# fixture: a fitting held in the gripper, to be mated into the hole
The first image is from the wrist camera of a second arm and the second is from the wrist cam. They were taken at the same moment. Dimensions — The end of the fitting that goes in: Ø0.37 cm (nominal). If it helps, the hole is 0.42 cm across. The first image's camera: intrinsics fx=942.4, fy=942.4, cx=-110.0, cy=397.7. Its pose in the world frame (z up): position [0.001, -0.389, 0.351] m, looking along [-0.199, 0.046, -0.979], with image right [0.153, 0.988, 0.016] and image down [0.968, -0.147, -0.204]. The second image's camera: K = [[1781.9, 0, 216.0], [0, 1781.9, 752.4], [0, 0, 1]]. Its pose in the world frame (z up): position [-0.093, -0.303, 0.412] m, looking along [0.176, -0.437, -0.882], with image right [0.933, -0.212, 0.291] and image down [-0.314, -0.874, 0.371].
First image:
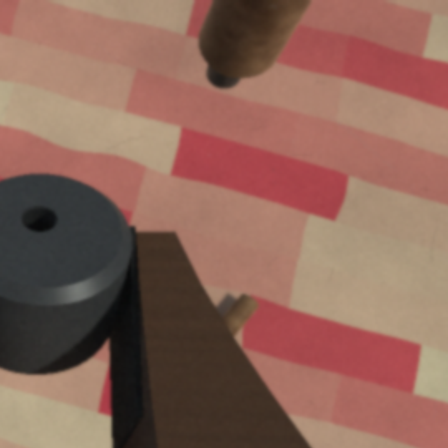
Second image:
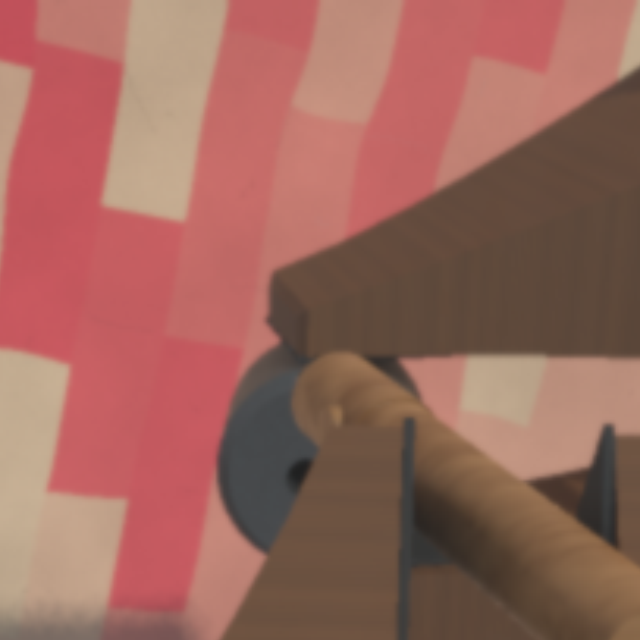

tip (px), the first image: (223, 73)
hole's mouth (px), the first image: (39, 218)
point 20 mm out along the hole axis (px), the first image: (55, 87)
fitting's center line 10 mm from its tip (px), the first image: (253, 14)
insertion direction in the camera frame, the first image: [0.04, 0.56, 0.83]
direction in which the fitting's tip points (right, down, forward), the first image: [0.06, 0.22, 0.97]
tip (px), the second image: (315, 381)
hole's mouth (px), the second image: (306, 479)
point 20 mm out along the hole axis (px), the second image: (298, 548)
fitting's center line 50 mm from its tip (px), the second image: (562, 584)
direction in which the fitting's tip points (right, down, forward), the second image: [-0.27, -0.44, 0.85]
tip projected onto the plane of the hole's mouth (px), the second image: (323, 318)
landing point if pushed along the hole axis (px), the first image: (177, 228)
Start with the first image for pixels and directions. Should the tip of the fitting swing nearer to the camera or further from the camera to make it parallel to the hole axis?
nearer
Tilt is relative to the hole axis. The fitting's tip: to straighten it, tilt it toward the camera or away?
Toward, by 20°.
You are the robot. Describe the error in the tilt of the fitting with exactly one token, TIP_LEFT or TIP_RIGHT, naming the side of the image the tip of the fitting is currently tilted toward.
TIP_LEFT
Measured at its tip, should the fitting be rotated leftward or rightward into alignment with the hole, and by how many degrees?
Rightward, 4°
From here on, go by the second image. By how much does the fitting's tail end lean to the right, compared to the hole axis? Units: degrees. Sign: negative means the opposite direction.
21
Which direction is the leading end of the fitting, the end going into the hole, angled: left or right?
left
